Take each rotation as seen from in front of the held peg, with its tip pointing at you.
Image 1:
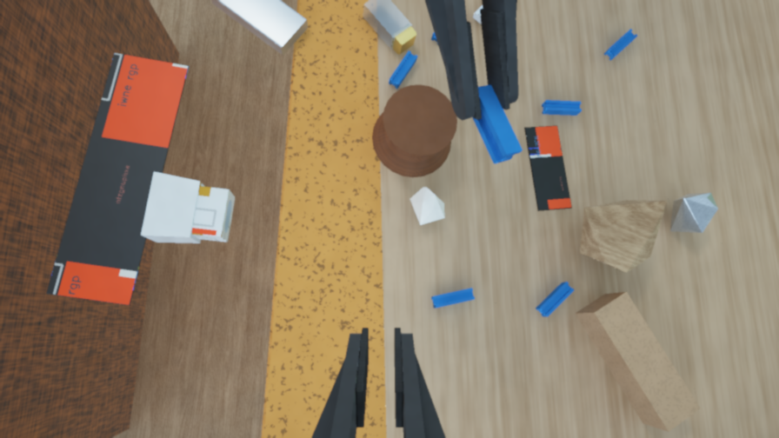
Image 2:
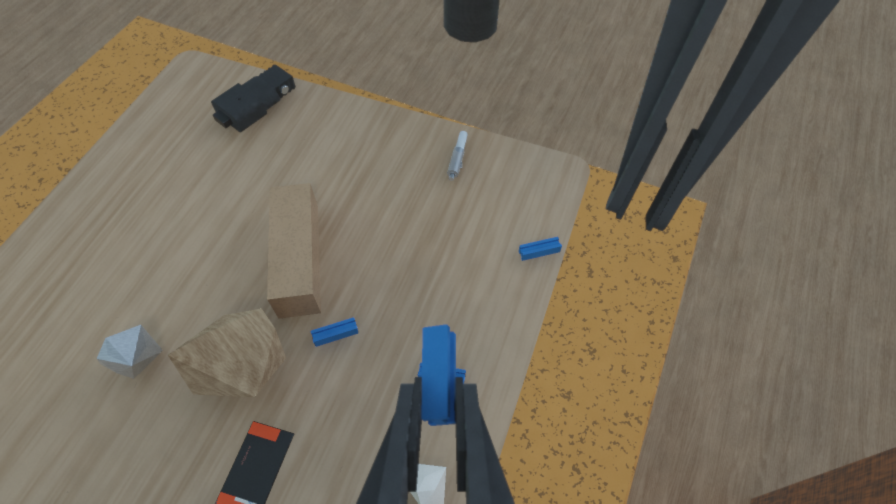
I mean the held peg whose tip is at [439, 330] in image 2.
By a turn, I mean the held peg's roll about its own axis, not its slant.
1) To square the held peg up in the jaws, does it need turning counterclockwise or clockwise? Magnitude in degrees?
19 deg counterclockwise
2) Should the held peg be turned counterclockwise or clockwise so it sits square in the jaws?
counterclockwise
